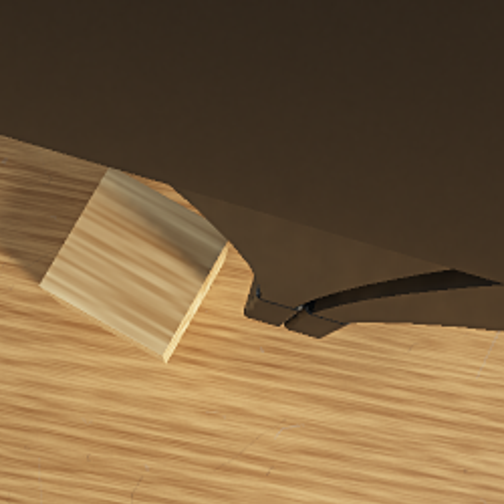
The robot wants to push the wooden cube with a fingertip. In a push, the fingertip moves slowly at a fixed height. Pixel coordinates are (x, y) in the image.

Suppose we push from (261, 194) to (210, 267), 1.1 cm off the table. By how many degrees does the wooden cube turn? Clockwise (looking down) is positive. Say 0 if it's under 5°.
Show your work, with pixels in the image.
In the image, it goes mostly down.
The center of mass is at (140, 272). Projected to the push's height, it's at (141, 276).
The push's line passes right of the center of mass.
Pushing down, right of the center of mass, turns it clockwise.
Answer: 21
